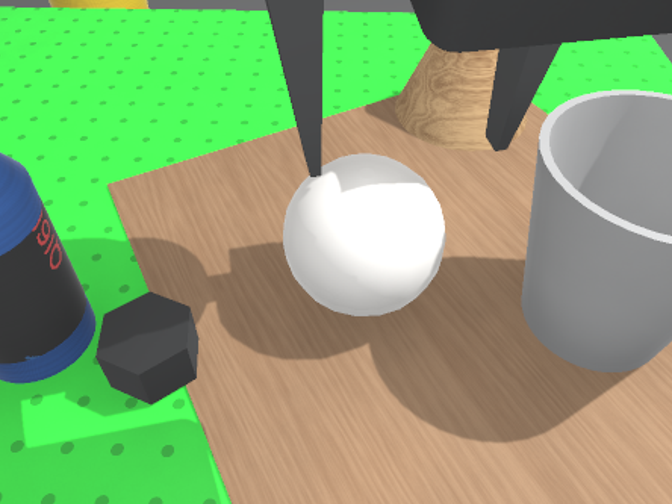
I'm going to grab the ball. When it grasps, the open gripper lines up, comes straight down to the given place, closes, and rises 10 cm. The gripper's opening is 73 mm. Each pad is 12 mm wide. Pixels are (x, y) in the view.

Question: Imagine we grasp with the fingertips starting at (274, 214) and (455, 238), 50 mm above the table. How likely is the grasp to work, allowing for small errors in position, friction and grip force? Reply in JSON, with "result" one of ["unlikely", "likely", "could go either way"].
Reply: {"result": "could go either way"}
